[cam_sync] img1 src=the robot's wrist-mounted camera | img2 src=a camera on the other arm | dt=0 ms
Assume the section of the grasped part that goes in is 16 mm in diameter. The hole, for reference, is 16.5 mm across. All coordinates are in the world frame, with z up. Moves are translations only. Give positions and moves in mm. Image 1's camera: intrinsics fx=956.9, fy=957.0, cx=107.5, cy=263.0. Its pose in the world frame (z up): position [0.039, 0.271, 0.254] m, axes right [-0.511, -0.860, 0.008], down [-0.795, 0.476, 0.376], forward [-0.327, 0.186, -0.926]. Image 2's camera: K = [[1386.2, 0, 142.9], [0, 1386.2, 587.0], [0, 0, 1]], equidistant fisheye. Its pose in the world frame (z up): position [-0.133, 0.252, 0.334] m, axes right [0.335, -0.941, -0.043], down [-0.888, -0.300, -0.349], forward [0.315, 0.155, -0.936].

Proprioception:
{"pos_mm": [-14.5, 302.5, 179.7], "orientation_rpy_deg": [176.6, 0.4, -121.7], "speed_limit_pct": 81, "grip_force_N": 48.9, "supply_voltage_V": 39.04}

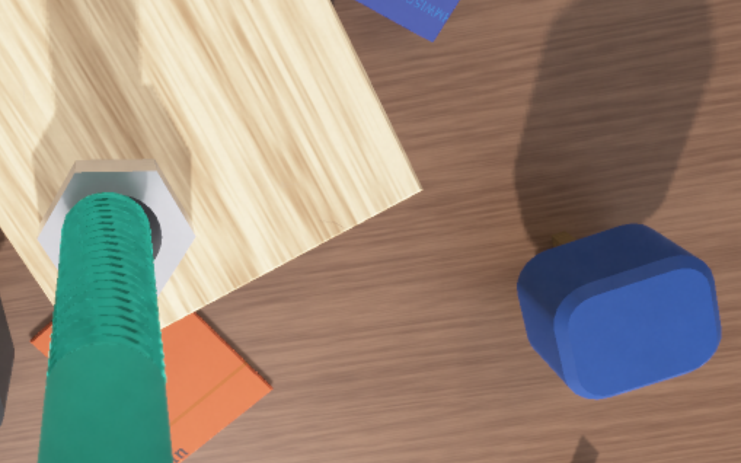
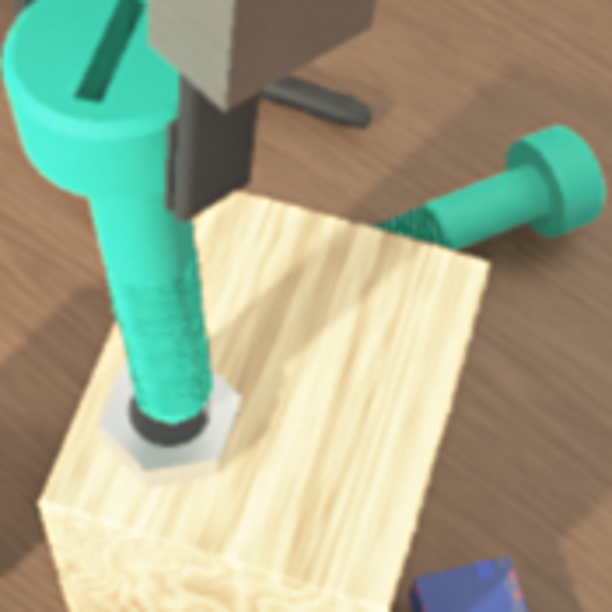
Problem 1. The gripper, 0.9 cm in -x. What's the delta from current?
[-9.0, 0.0, 0.0]
